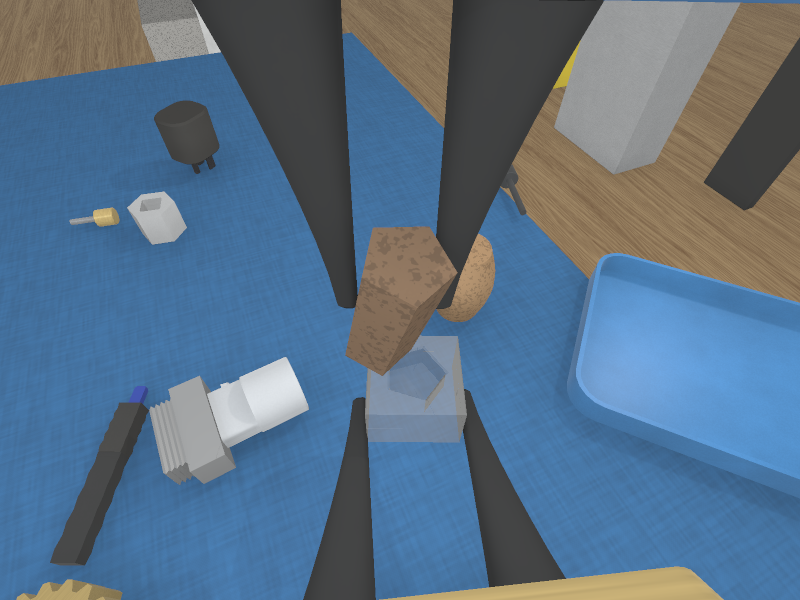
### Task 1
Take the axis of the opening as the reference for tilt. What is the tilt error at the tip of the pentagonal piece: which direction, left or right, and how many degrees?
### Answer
Left, 10°
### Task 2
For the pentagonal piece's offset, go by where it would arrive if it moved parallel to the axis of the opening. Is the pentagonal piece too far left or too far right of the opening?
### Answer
left
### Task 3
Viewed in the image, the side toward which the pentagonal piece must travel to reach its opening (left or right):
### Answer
Right
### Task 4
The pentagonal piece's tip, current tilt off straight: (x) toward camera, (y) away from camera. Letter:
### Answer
y
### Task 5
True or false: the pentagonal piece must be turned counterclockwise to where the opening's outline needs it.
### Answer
True
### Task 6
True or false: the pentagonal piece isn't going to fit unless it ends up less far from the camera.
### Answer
False
